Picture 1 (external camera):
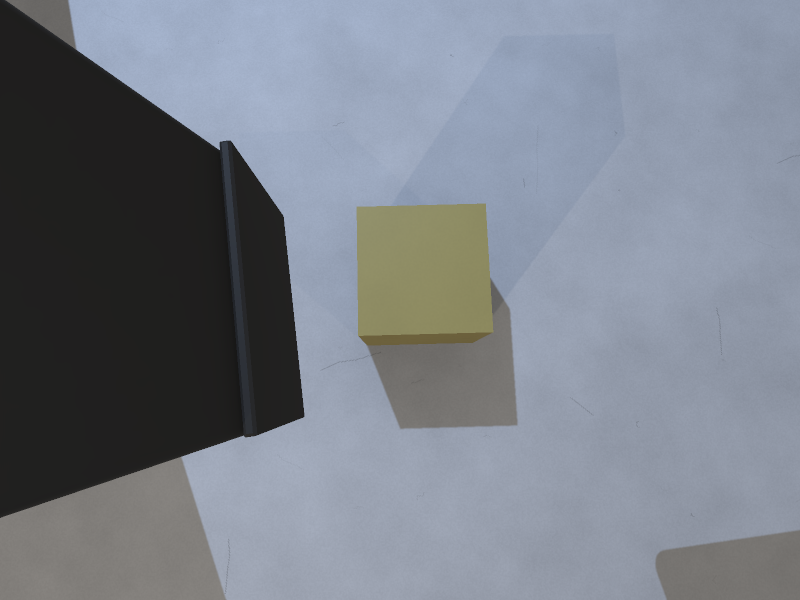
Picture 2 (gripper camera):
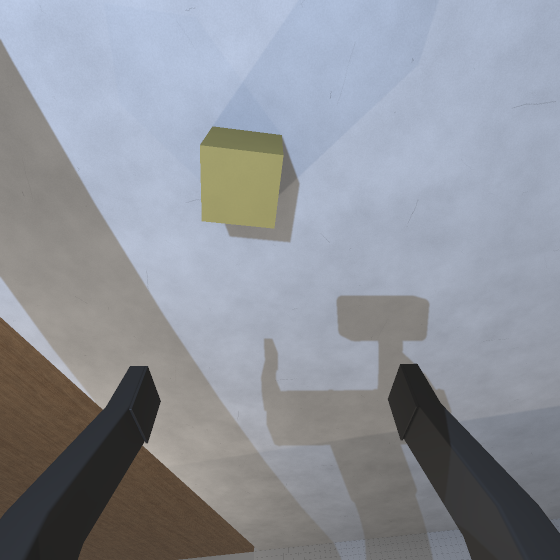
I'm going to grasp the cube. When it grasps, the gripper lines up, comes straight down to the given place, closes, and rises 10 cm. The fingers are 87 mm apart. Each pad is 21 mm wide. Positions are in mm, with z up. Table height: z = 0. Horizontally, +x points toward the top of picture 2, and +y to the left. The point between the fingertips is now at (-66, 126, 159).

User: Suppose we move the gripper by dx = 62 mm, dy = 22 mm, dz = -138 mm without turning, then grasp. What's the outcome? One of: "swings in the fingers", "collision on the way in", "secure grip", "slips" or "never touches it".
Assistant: slips

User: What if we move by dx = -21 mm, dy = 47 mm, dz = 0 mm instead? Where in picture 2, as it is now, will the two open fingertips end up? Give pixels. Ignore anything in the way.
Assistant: (48, 417) and (265, 415)

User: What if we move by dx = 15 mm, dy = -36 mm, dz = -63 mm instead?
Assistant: (259, 254) and (435, 254)

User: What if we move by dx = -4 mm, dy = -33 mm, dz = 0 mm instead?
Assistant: (246, 389) and (478, 387)

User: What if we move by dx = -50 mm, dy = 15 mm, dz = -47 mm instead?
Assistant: (172, 367) and (324, 366)
